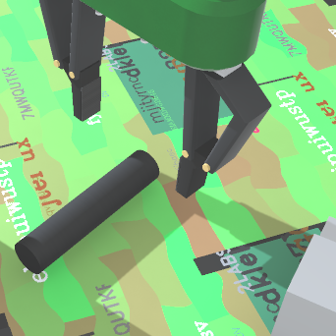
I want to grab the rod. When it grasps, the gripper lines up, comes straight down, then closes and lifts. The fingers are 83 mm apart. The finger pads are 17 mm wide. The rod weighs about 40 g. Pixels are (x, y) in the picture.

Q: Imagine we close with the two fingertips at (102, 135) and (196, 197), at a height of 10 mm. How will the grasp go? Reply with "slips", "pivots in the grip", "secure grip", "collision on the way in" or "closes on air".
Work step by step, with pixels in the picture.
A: Way in: clear.
The fingers overlap it by 13 mm from their tips.
Width at the pads: 22 mm
Once gripped, the pads press on it head-on.
Weight: about 40 g
Center of mass: (89, 209), 52 mm horizontally from the middle of where it's gripped
The pads can hold that.
Answer: secure grip
